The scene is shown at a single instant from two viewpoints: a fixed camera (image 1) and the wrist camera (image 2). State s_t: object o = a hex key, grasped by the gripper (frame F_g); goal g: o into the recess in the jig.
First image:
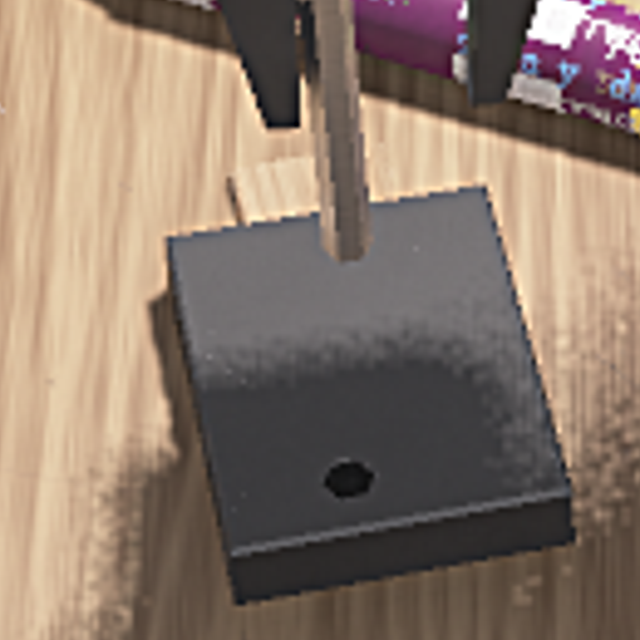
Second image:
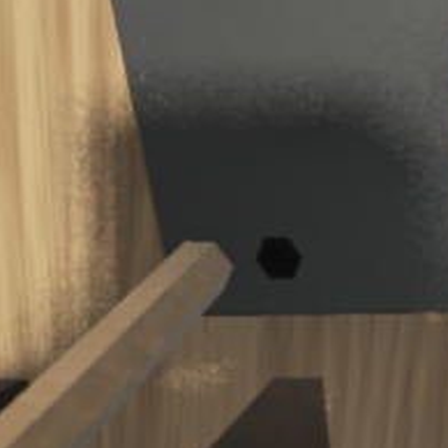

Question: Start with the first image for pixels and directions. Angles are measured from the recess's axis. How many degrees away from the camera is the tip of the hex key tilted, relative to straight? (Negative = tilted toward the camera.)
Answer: 5°
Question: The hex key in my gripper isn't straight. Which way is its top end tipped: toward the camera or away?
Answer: Toward the camera.
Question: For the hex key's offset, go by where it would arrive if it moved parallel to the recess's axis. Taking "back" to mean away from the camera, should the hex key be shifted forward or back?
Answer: forward
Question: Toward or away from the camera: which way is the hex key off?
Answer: Away from the camera
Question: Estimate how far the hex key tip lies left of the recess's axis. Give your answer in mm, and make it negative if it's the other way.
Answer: -1.6
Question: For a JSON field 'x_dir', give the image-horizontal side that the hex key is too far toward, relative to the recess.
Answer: right
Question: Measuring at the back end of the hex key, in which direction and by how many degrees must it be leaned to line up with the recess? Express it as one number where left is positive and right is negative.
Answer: -2°
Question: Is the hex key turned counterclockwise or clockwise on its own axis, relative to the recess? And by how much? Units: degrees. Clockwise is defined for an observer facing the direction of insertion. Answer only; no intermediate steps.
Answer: Clockwise, 1°
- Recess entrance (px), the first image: (348, 478)
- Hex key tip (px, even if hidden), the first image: (348, 246)
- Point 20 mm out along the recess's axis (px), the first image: (344, 385)
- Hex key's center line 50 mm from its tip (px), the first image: (325, 12)
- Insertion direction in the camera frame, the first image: [-0.03, 0.78, 0.63]
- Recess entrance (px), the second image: (278, 258)
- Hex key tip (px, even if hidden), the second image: (205, 265)
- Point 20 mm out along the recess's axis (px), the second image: (238, 300)
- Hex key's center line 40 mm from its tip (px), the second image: (40, 434)
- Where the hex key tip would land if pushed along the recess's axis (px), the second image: (288, 192)
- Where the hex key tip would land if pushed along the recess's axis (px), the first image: (357, 421)
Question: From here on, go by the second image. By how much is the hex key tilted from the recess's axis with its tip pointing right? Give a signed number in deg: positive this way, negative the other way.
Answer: 2
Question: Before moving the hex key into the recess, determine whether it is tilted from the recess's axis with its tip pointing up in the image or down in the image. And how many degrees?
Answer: Up, 4°
